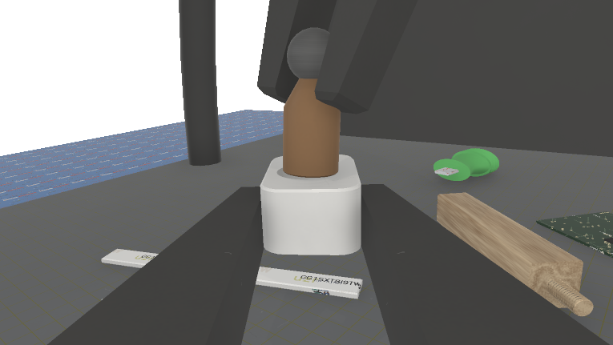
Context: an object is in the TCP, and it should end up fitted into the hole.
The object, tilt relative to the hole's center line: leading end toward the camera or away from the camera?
toward
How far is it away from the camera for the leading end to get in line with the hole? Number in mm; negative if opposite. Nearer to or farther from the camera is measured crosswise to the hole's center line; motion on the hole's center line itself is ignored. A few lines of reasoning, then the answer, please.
Leading end at (310, 171), hole at (307, 171)
Gap along the axis ≈ 0.6 mm
Pushed straight in, it lands at (310, 173)
Its miss has a component of 2.4 px toward the camera
Scale that way ≈ 0.83 px/mm
Offset = 2.4 / 0.83 = 2.9 mm
Final answer: +2.9
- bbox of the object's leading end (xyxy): [284, 165, 336, 177]
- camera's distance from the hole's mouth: 13.9 cm
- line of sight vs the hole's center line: 75°
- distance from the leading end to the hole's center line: 3.0 mm
